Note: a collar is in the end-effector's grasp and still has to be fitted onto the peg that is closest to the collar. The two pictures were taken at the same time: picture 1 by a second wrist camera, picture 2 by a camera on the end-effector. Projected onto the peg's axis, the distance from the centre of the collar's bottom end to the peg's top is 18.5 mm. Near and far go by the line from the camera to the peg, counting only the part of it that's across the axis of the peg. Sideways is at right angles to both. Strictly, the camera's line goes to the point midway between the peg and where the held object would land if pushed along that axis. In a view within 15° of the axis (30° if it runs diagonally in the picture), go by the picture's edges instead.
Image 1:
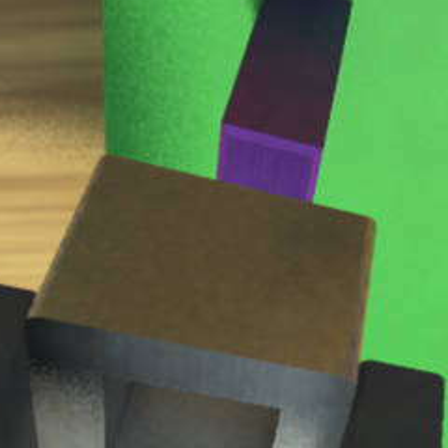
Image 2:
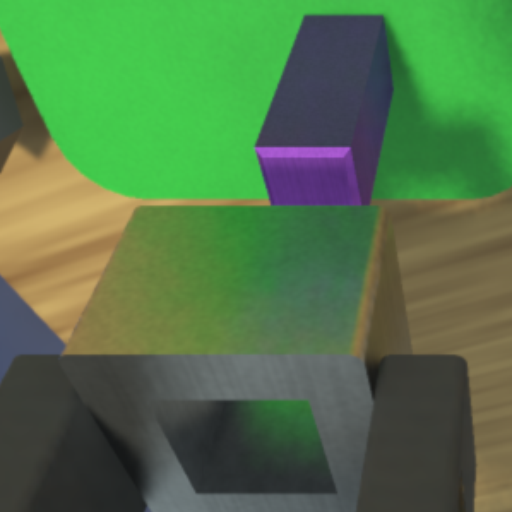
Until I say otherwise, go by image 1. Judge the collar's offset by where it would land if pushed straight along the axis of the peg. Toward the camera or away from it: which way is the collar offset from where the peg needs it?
Toward
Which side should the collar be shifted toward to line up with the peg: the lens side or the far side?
the far side
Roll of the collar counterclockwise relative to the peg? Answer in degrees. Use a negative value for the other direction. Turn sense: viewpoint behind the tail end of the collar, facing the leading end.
0
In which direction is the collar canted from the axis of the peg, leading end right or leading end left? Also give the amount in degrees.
0°
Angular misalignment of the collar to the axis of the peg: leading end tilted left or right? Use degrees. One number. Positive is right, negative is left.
0
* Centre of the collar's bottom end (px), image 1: (232, 281)
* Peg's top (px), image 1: (265, 180)
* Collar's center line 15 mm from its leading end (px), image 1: (202, 394)
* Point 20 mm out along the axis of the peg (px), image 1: (233, 301)
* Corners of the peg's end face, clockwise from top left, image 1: (226, 135), (313, 157), (301, 221), (219, 202)
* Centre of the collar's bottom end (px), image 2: (289, 301)
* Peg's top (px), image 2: (310, 192)
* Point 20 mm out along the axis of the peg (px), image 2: (279, 303)
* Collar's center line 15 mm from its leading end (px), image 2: (260, 405)
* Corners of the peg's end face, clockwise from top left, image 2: (261, 157), (343, 157), (356, 225), (280, 225)
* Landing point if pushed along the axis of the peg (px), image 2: (317, 200)
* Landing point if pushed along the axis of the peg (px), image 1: (262, 171)
